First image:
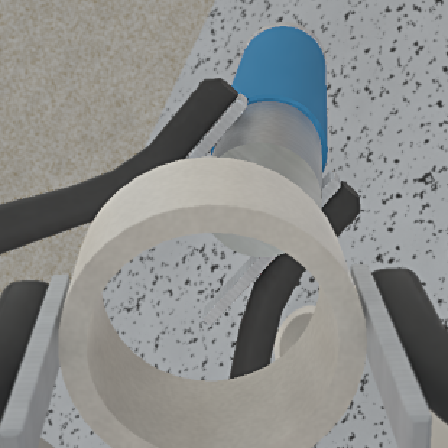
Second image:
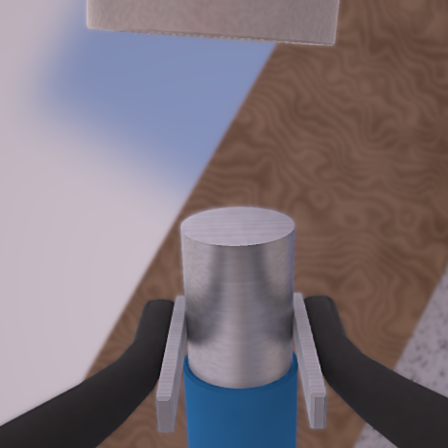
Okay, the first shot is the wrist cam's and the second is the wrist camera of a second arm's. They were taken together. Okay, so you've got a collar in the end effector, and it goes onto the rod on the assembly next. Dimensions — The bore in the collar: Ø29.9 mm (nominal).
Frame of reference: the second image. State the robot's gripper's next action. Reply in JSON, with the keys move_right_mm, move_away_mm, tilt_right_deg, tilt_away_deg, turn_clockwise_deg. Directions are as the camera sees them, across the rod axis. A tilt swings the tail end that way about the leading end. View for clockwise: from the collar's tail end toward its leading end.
{"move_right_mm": 3.2, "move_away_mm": 4.0, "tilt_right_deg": -5, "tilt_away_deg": -5, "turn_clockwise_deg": 0}
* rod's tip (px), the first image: (260,201)
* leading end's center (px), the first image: (210,284)
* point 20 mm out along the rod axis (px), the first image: (252,247)
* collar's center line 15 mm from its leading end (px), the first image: (212,334)
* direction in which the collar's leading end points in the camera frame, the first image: [-0.02, -0.36, 0.93]
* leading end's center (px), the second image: (212,37)
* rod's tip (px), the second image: (237,224)
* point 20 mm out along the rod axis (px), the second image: (235,108)
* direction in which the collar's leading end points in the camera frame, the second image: [-0.06, 0.93, 0.35]
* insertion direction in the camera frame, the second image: [0.02, 0.90, 0.43]
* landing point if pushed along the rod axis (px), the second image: (219,233)
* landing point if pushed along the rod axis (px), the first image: (230,206)
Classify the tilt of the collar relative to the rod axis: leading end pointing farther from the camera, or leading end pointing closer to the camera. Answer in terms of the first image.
farther
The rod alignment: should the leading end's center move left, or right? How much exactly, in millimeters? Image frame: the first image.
right, 4.7 mm
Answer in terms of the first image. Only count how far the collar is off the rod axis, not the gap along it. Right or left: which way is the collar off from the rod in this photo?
It's off to the left.
